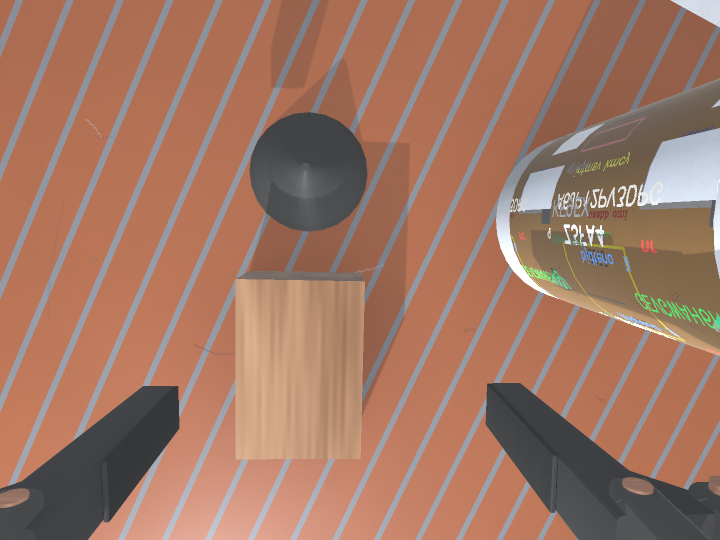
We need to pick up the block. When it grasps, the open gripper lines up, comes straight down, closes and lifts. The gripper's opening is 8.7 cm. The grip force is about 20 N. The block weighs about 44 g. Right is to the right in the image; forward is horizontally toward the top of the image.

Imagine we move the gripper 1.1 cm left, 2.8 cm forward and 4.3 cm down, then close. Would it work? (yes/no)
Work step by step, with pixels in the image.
Open fingertips: [184, 286] and [423, 286]
Their height above the table: 1.3 cm
Way in: clear.
The fingers overlap it by 1.4 cm from their tips.
Width at the pads: 4.2 cm
Once gripped, the pads press on it head-on.
Weight: about 44 g
Center of mass: [302, 360], 2.9 cm horizontally from the middle of where it's gripped
The pads can hold that.
Answer: yes
